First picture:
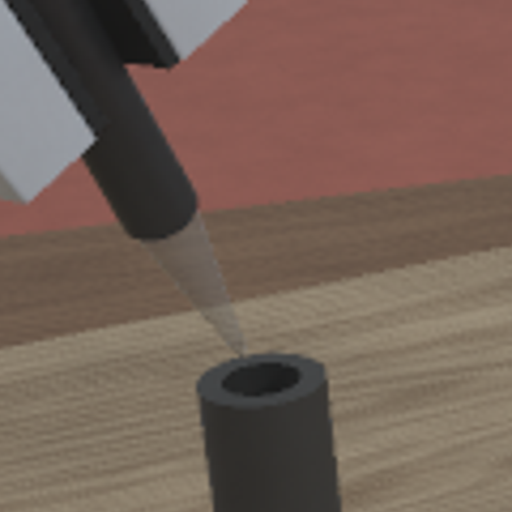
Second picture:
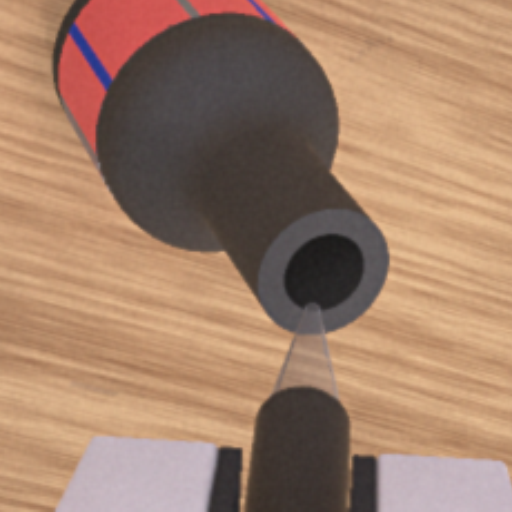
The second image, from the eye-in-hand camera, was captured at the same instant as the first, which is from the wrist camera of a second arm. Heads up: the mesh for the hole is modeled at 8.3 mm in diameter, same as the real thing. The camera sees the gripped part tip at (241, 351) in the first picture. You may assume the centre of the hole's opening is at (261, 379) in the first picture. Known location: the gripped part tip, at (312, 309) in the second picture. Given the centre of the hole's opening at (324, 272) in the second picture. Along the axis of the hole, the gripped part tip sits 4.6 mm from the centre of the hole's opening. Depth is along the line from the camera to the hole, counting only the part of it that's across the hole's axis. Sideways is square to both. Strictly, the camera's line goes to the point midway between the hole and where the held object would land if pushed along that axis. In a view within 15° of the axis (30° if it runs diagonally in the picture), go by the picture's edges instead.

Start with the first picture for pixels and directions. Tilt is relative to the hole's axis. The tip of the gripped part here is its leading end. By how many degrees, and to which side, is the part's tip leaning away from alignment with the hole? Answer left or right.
18.0 degrees, right
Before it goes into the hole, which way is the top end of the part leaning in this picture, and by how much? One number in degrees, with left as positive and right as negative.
18.0°
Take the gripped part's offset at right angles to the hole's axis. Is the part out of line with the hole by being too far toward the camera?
Yes
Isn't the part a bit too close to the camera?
Yes
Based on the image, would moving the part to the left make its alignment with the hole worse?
Yes
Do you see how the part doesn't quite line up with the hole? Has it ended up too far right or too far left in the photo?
It's ended up too far left.
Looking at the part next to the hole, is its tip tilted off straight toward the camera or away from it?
Its tip is tilted off away from the camera.
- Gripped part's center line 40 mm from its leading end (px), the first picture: (66, 48)
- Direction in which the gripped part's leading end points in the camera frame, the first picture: [0.27, 0.68, 0.68]
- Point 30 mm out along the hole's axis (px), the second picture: (457, 448)
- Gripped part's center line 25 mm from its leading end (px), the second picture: (299, 468)
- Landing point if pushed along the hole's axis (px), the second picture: (295, 285)
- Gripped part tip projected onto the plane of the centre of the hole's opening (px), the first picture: (246, 391)
